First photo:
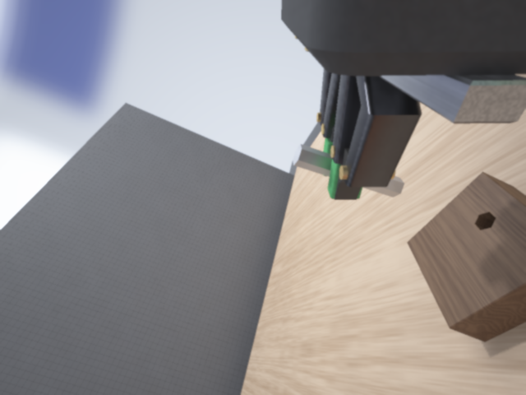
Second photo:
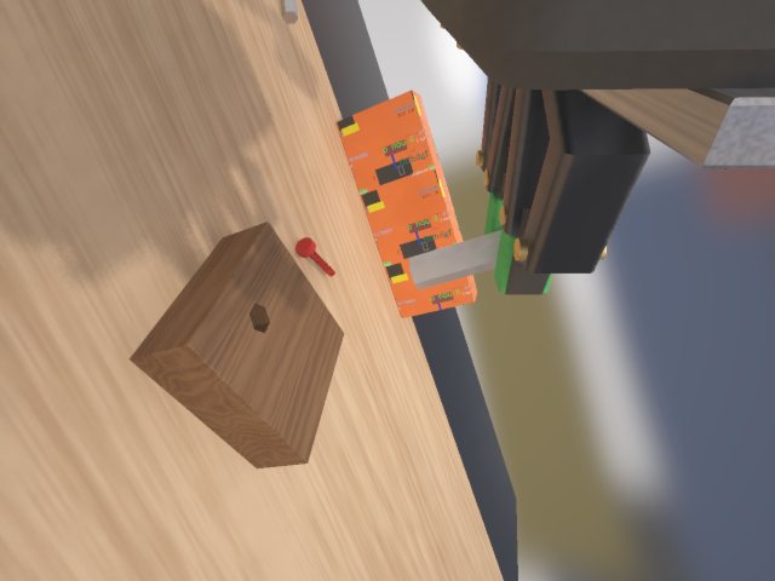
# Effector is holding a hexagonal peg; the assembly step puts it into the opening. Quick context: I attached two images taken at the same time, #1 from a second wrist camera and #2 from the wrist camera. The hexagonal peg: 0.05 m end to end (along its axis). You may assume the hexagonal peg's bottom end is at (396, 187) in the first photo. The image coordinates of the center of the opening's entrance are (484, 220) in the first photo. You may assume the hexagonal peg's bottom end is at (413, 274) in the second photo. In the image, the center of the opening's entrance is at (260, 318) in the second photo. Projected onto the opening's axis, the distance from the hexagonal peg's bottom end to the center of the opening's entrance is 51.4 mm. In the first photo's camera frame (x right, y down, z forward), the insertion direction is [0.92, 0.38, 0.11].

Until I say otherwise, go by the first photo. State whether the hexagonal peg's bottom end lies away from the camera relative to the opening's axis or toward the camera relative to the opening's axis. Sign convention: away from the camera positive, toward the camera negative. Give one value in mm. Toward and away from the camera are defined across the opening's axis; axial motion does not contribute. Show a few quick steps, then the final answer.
The first photo: tip at (396, 187), opening at (484, 220)
The second photo: tip at (413, 274), opening at (260, 318)
Let g be the gap along the axis, d the offset away from the first photo's camera, and s the offset downward in the first photo
s ≈ 2.7 mm
In the first photo it looks 33.4 mm out along the axis: 0.7 g + 0.72 d - 0.01 s = 33.4
In the second photo it looks 43.2 mm out along the axis: 0.79 g - 0.35 d + 0.5 s = 43.2
Solving: g = 51.4 mm, d = -3.5 mm
Final answer: -3.5
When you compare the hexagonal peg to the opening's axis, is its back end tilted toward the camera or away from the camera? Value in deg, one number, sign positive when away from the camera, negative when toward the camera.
-6
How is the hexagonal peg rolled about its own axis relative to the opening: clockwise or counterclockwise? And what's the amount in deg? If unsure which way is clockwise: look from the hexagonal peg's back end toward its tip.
1° clockwise
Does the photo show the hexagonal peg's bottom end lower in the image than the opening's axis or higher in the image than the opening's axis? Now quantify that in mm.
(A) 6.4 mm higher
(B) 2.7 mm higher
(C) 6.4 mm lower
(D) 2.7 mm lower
D
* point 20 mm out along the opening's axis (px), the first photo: (451, 205)
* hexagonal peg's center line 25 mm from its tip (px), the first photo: (349, 171)
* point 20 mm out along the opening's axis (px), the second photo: (313, 304)
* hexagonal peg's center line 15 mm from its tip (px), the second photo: (465, 258)
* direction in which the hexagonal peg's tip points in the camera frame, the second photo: [-0.94, 0.27, 0.23]
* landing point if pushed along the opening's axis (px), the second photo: (267, 312)
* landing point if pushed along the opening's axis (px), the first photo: (487, 228)
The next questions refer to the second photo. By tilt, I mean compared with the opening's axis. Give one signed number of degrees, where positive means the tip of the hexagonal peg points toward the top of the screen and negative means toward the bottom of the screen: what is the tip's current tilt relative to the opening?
-2
